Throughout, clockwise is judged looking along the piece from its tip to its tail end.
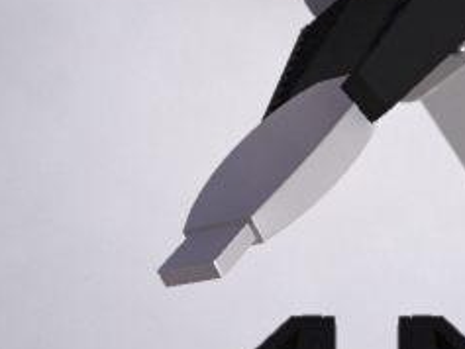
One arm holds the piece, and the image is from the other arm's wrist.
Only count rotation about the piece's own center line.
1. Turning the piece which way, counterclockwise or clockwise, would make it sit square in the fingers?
counterclockwise
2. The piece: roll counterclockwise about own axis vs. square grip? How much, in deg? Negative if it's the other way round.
-19
